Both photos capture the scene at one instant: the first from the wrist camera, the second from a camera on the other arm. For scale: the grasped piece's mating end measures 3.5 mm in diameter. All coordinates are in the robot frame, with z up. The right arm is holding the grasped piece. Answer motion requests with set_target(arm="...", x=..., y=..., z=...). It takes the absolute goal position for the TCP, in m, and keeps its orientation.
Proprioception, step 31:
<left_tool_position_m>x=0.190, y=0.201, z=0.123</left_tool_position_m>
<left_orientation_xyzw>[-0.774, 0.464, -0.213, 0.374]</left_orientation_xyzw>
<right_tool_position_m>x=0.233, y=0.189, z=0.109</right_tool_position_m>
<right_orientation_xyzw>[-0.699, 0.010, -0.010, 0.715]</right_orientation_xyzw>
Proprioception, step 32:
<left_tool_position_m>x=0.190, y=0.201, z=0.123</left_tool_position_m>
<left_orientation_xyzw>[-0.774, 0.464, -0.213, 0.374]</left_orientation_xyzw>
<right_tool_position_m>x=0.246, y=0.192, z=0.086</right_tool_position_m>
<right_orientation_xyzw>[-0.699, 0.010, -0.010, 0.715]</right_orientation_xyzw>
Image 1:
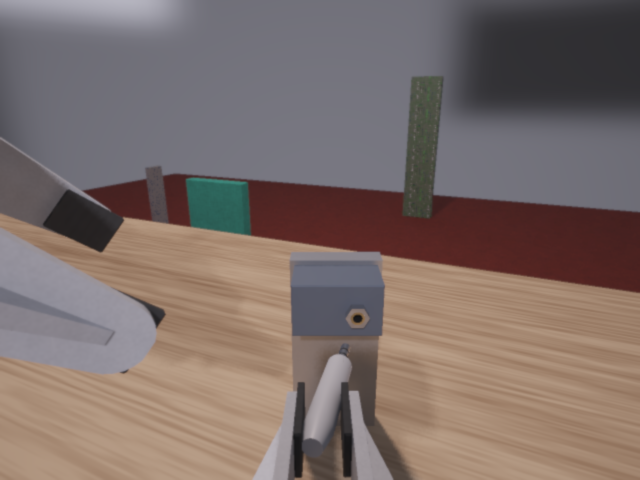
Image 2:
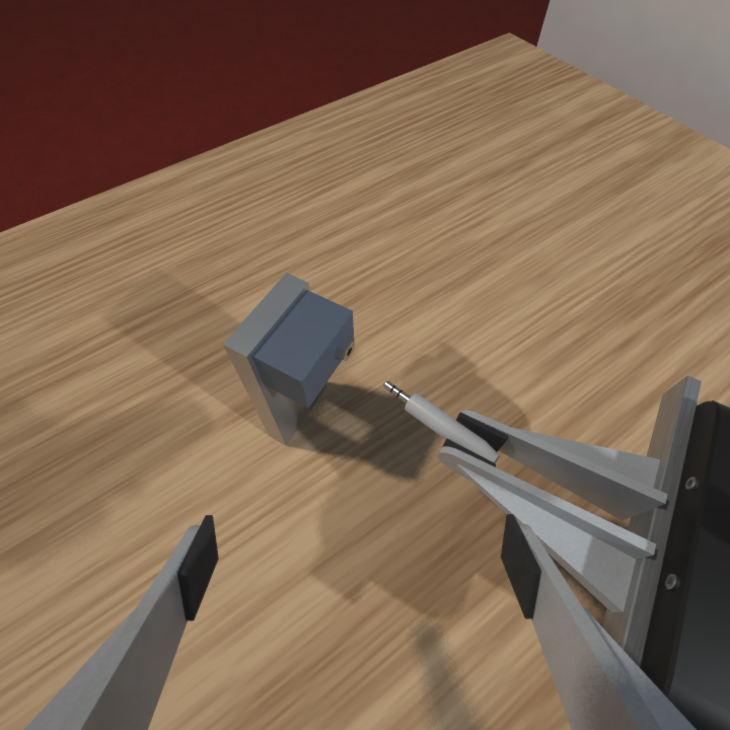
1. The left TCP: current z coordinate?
0.123 m
